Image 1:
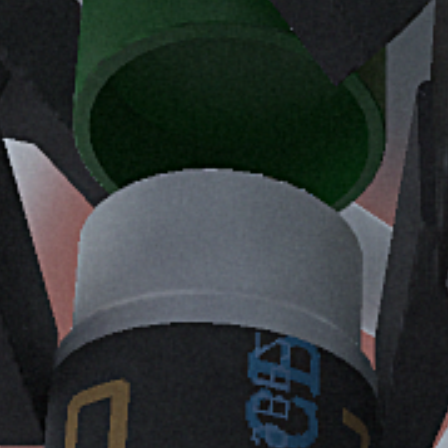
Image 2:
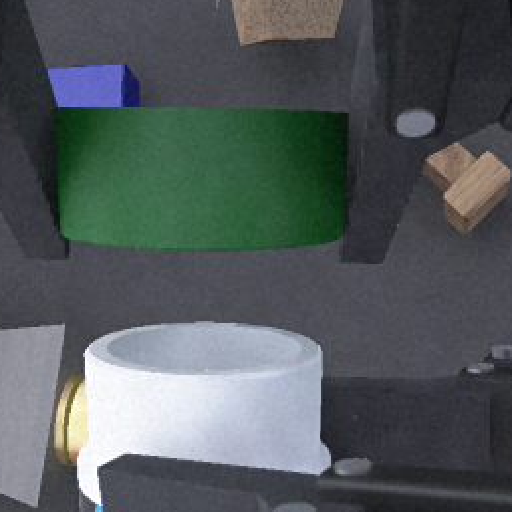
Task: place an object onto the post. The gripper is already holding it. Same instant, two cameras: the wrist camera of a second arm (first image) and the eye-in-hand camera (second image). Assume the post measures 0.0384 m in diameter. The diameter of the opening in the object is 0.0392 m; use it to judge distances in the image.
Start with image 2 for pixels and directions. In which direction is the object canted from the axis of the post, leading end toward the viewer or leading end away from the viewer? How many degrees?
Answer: away, 0.2°
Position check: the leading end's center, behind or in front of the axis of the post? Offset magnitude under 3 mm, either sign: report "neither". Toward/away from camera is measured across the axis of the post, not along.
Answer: neither
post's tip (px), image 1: [221, 259]
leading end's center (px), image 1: [229, 146]
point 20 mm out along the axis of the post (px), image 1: [228, 132]
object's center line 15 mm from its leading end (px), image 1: [234, 54]
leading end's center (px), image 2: [203, 233]
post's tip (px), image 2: [204, 345]
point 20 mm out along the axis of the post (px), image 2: [203, 219]
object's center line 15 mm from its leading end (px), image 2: [202, 131]
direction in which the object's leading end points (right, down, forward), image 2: [-0.01, 0.94, 0.33]
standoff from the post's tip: 18 mm
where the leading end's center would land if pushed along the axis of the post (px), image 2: [204, 345]
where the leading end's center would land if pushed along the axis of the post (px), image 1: [224, 260]
